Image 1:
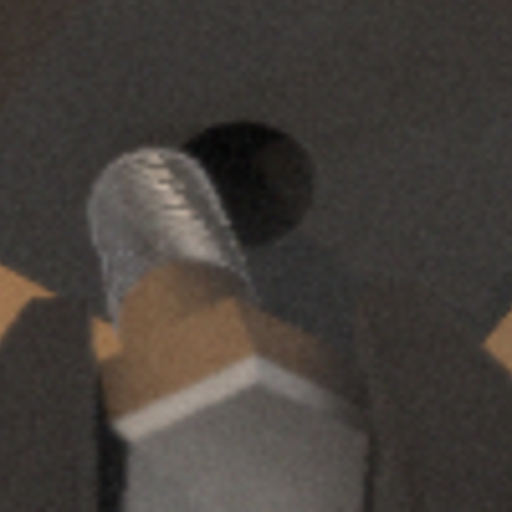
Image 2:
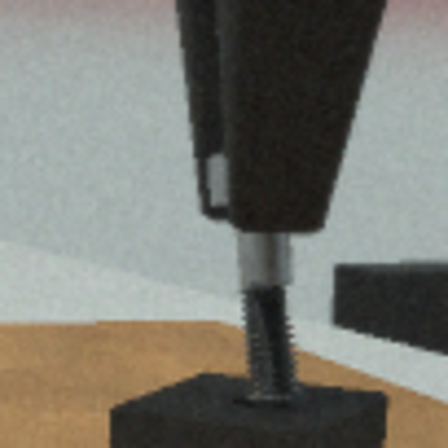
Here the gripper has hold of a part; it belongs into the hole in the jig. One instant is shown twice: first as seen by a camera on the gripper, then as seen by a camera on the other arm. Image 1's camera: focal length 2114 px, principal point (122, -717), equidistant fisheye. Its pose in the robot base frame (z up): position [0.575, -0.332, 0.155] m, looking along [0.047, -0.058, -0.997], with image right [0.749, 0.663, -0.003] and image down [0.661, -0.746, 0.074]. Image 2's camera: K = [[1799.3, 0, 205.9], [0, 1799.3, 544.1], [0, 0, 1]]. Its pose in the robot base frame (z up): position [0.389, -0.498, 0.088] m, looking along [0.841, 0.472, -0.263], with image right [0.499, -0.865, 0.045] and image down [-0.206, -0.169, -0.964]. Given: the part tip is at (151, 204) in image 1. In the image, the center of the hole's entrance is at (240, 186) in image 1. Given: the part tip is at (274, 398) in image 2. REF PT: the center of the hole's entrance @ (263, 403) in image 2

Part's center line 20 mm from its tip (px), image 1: (197, 350)
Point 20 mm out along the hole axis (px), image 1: (258, 360)
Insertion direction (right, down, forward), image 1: [0.00, -0.07, 1.00]
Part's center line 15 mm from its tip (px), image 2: (267, 295)
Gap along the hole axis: 0.0017 m
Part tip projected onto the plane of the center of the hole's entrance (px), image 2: (273, 410)
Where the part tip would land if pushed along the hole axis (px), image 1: (151, 191)
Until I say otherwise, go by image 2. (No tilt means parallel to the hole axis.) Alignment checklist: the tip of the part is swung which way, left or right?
right
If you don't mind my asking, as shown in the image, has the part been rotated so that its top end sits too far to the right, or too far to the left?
Its top end sits 7° too far to the left.
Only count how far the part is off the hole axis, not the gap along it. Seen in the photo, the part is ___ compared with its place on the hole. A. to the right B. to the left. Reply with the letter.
A
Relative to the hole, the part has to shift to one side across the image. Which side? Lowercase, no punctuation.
left
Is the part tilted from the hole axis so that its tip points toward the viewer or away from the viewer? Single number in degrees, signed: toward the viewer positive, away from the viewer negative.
+5
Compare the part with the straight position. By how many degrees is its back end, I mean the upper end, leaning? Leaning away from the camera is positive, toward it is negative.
+5°
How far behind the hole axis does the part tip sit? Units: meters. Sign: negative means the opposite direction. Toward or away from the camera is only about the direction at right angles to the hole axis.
-0.0053
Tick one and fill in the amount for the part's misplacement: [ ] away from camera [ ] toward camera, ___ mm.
Toward camera, 5.3 mm
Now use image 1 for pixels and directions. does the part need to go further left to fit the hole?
no
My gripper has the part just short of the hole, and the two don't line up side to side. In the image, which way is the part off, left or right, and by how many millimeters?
Left, 5.5 mm
